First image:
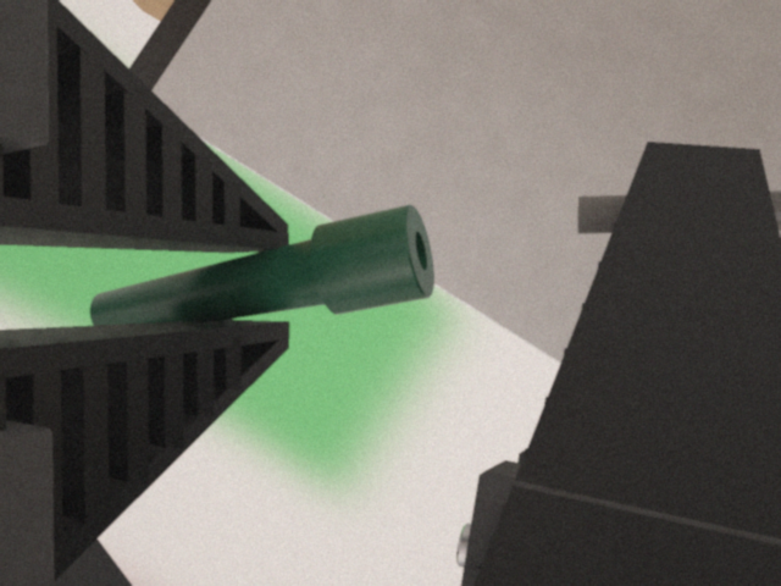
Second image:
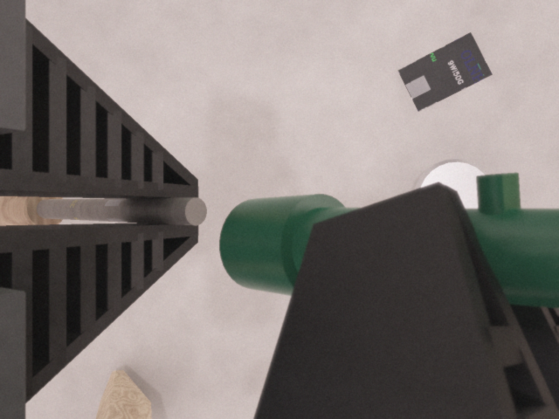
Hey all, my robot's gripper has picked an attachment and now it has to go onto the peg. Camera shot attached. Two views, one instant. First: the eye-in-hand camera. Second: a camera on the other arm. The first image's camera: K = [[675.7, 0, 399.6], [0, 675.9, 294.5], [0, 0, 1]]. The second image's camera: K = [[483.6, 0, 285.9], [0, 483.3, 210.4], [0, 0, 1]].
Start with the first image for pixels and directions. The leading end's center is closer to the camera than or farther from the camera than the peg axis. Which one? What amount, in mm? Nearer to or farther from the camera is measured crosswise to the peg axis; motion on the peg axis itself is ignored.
6.0 mm closer
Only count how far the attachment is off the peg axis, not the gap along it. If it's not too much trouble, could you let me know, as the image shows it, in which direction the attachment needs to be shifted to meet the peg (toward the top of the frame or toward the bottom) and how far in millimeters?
Toward the top of the frame, 4.8 mm
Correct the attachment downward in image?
No
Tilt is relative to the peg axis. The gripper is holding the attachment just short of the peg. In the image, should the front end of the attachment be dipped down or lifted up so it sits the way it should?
down
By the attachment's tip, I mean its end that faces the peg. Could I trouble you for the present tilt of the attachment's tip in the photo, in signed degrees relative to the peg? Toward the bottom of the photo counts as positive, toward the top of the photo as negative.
-11°
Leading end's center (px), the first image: (421, 251)
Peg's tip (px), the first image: (578, 215)
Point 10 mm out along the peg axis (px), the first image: (508, 216)
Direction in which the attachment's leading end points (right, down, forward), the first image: [0.95, -0.18, -0.27]
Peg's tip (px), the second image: (196, 211)
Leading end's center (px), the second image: (256, 243)
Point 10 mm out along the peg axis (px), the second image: (232, 212)
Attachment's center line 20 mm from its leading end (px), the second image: (354, 248)
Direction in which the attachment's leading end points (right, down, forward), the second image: [-0.64, 0.02, 0.77]
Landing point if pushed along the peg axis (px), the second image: (169, 237)
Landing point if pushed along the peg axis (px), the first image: (577, 249)
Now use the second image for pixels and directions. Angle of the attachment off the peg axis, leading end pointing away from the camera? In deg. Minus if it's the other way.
11
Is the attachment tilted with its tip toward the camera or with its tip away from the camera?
It's tilted 11° with its tip away from the camera.
